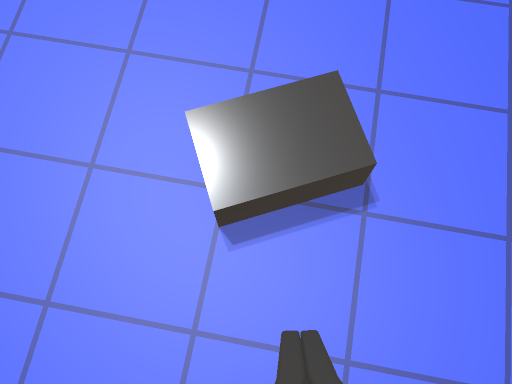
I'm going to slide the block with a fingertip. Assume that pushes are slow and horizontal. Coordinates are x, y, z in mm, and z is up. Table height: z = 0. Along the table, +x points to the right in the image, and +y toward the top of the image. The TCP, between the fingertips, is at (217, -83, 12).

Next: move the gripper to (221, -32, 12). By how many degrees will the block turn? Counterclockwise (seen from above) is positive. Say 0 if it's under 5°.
20

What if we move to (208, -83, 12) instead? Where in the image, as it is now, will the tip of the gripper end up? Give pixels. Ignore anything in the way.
(264, 360)

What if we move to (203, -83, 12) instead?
(244, 360)
